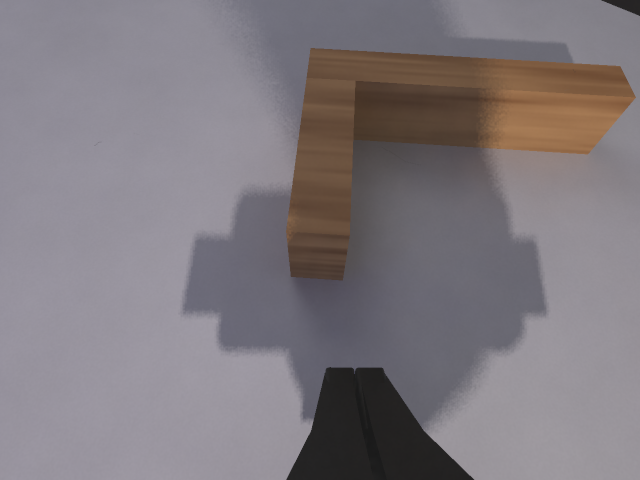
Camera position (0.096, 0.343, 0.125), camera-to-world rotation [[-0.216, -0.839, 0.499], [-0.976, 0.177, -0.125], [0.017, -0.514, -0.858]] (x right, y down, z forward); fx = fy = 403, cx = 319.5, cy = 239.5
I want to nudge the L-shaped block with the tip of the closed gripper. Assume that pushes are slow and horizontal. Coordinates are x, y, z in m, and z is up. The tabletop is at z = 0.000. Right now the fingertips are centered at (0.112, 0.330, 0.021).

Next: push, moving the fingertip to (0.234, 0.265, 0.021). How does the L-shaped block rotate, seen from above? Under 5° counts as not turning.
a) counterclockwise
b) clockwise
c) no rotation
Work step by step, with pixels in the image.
The push goes from (353, 392) to (428, 58).
In the image, it goes mostly up.
The center of mass is at (411, 127). Projected to the push's height, it's at (415, 115).
The push's line passes through the center of mass.
Pushing up, through the center of mass, slides it with almost no turn.
Answer: c
